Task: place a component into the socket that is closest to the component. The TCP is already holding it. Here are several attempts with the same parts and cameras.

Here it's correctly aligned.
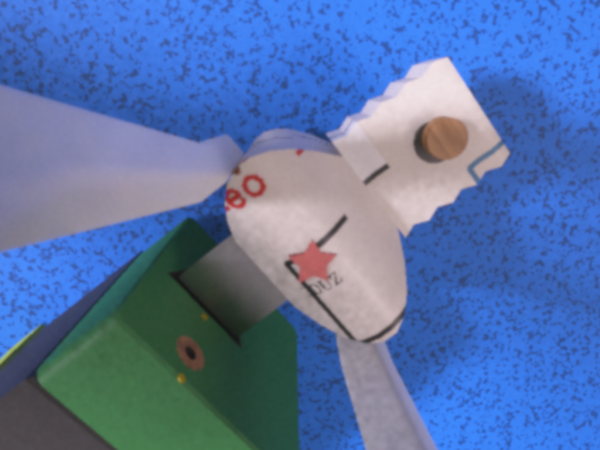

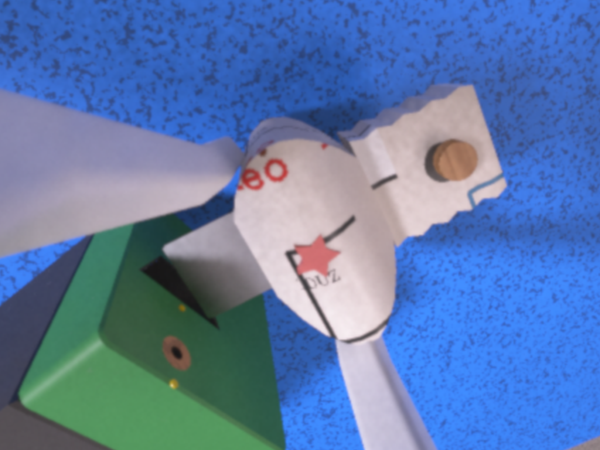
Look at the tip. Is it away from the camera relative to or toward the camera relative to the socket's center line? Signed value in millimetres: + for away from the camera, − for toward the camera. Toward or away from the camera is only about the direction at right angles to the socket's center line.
-2.8
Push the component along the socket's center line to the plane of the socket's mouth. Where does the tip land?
(176, 286)

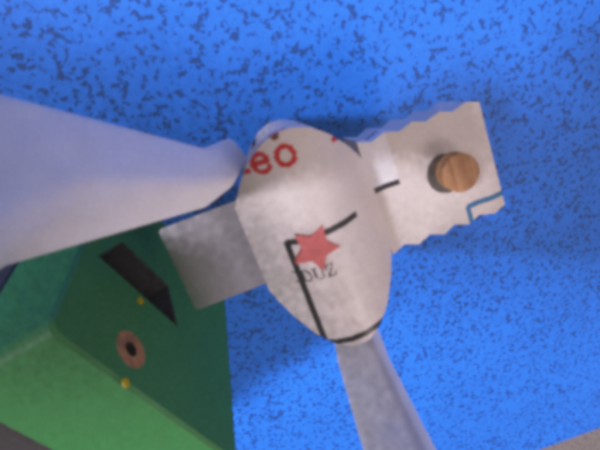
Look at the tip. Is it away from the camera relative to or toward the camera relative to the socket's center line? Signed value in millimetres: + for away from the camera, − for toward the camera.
2.1
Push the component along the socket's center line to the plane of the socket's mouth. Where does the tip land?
(150, 283)

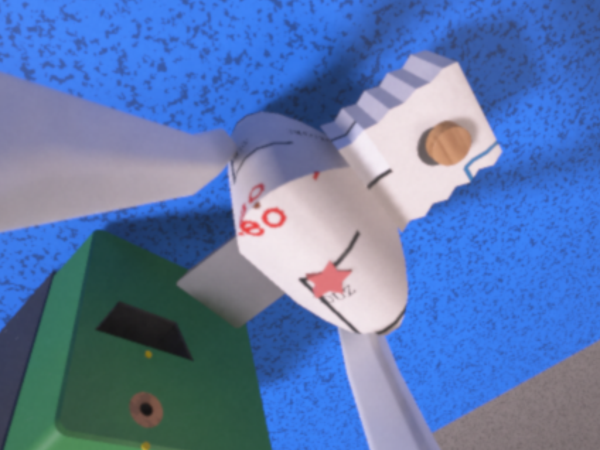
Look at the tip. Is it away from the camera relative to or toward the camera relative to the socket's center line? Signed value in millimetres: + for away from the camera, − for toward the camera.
4.4
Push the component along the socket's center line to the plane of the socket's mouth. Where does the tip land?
(169, 335)

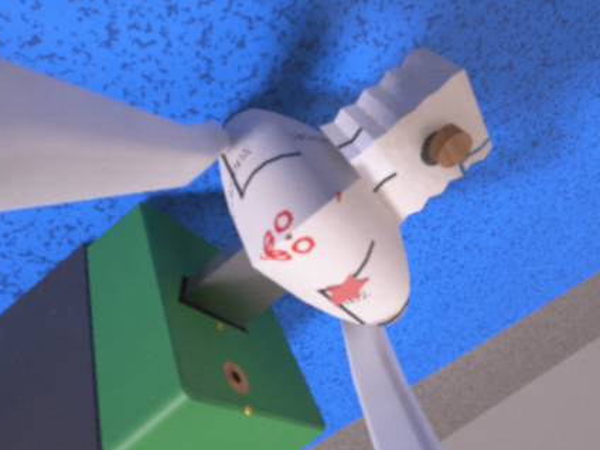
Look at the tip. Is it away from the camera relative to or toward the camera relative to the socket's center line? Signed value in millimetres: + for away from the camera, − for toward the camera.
-0.8
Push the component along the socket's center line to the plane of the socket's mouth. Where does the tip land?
(209, 302)

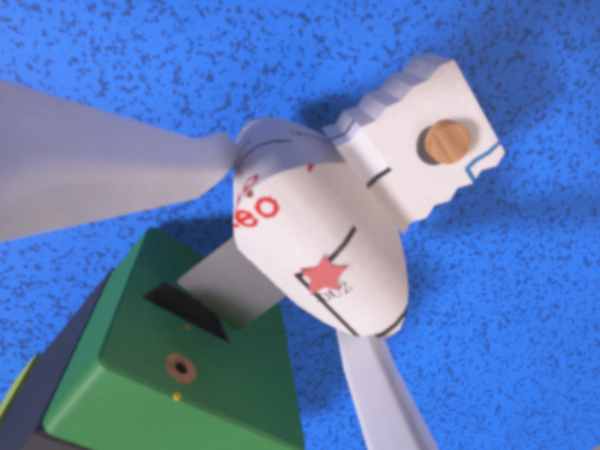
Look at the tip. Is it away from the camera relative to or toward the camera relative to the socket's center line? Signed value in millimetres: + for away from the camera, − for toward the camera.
-6.2
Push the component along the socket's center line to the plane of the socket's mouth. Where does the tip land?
(188, 321)

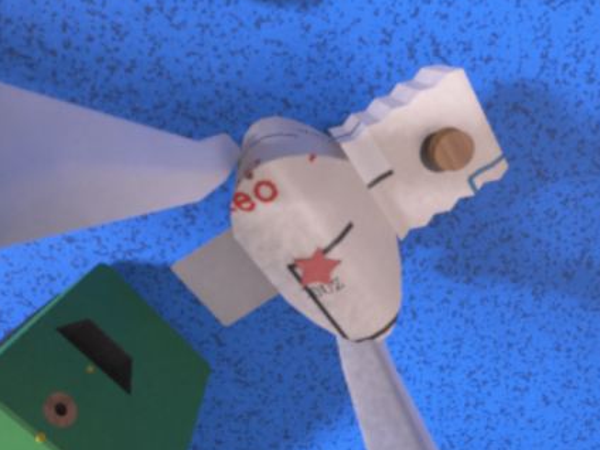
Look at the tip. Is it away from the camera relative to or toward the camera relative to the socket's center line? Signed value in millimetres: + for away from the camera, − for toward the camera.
-6.6
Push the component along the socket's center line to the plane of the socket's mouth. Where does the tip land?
(97, 368)

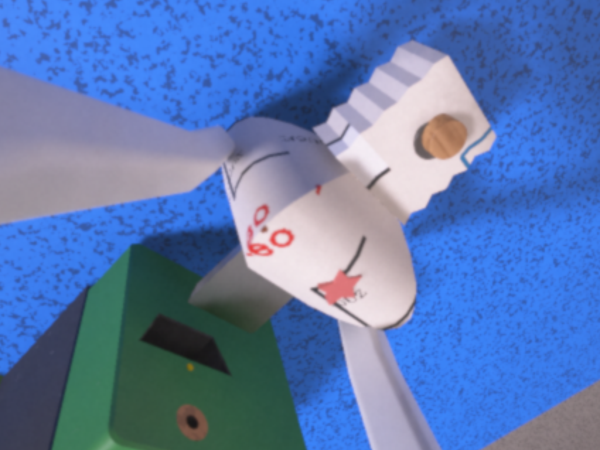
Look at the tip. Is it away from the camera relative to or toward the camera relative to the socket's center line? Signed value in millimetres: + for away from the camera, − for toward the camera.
5.8
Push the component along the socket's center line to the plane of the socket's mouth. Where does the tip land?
(194, 332)
